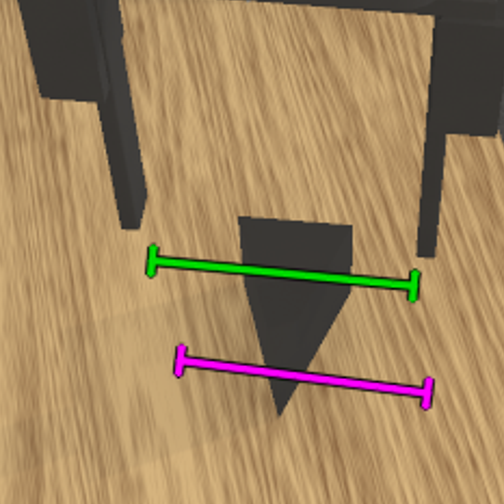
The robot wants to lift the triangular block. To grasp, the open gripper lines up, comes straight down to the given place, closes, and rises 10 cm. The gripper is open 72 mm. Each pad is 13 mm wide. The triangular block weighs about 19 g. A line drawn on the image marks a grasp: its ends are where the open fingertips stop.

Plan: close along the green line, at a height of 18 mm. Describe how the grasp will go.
It's held firmly, and lifts cleanly.
